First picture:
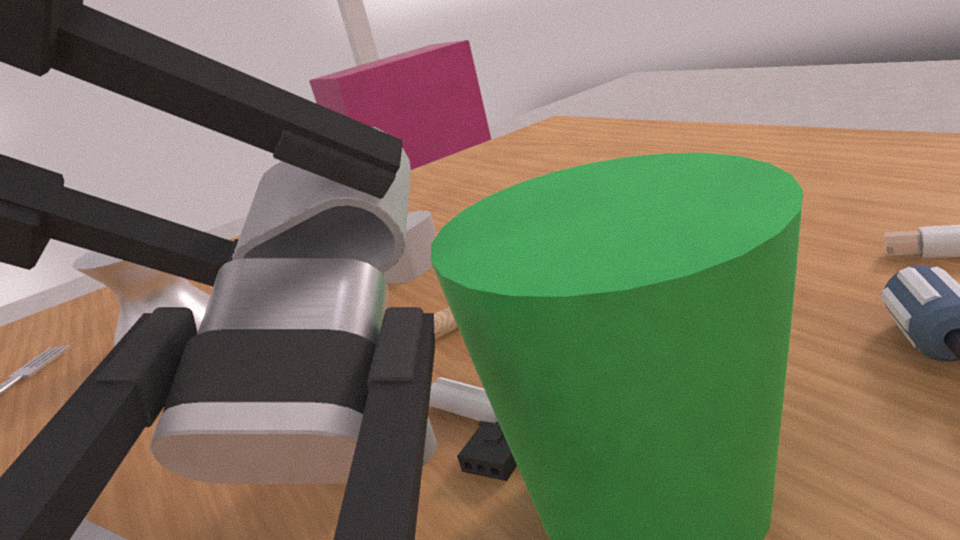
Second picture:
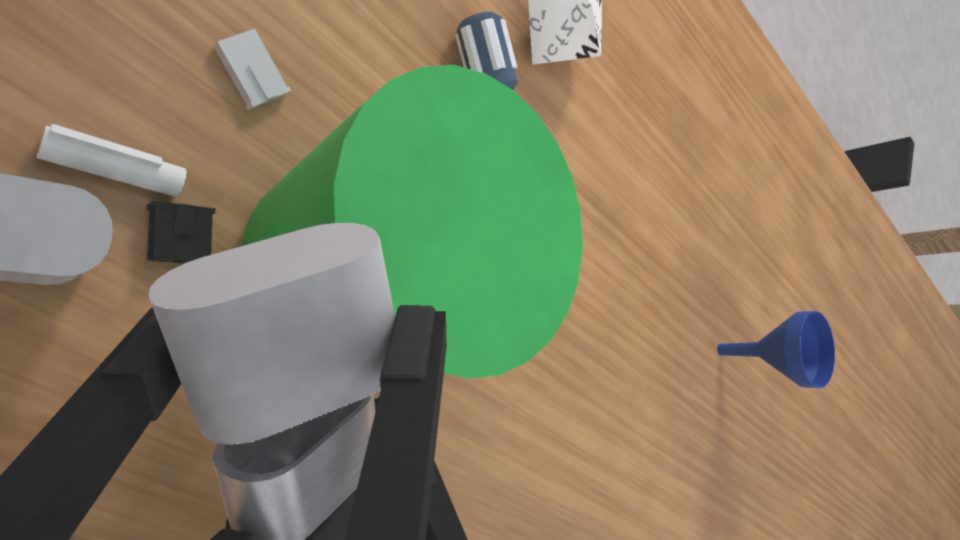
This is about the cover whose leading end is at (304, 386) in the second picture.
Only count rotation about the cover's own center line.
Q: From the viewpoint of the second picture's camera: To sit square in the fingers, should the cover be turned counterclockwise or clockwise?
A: Clockwise
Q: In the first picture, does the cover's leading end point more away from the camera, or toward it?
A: Toward
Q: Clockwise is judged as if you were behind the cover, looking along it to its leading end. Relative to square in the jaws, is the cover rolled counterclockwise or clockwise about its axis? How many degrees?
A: 30° counterclockwise
